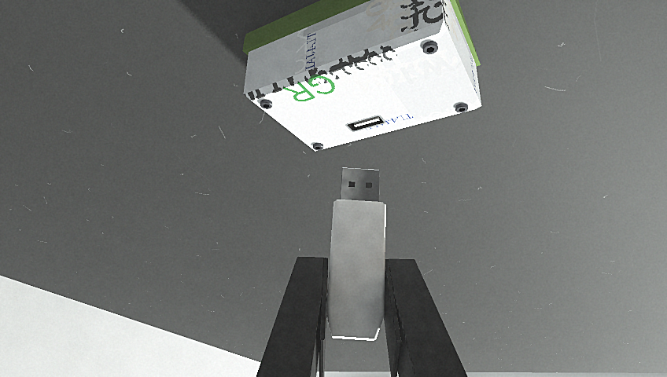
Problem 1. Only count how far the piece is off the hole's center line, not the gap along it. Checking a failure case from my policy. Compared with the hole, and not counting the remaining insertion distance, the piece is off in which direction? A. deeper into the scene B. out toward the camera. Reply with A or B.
B
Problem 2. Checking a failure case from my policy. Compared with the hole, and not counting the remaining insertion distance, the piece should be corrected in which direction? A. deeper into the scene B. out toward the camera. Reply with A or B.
A
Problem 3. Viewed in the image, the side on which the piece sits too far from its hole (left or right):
Left
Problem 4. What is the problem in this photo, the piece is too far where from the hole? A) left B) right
A
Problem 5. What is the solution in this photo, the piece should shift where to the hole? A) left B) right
B
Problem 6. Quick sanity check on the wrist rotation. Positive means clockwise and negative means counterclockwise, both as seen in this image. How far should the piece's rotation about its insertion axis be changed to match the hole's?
-30°
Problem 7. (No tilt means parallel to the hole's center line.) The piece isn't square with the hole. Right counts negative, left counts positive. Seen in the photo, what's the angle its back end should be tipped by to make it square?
-3°
